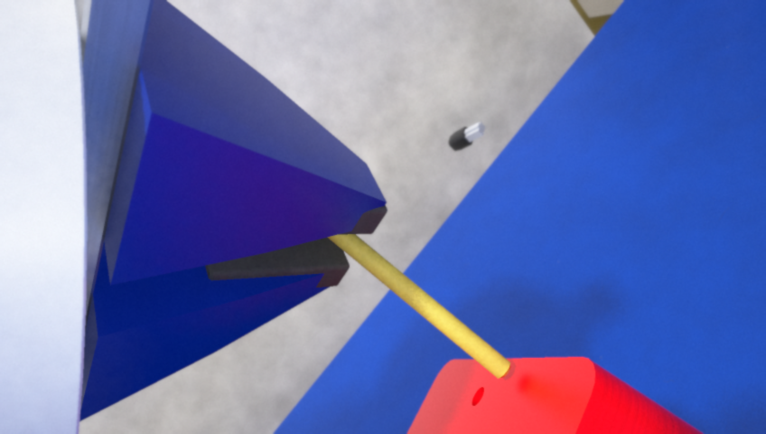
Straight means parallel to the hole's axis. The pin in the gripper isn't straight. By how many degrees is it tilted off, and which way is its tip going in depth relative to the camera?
4°, tip toward the camera

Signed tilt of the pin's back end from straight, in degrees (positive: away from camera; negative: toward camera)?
+4°

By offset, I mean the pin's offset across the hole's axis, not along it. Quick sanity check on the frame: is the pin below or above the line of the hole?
Above

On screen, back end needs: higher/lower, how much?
Lower, 7°

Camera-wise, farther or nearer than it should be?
Nearer
